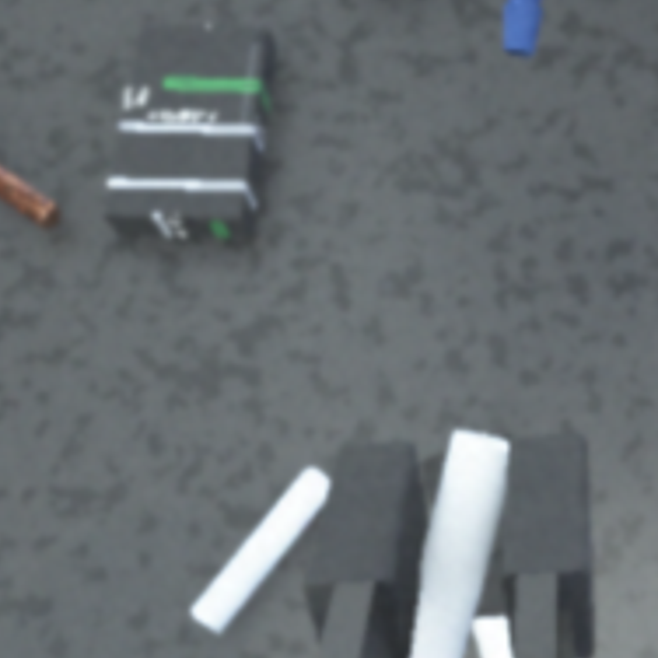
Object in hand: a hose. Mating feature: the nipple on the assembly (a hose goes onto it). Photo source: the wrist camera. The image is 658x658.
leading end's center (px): (487, 439)
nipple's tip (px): (518, 52)
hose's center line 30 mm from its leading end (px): (429, 651)
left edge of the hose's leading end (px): (455, 431)
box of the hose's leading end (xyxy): [455, 431, 519, 448]
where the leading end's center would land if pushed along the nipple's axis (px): (528, 51)
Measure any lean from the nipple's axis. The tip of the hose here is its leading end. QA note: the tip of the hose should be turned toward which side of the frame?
Left
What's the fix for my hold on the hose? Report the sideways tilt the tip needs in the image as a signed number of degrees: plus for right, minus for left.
-9°
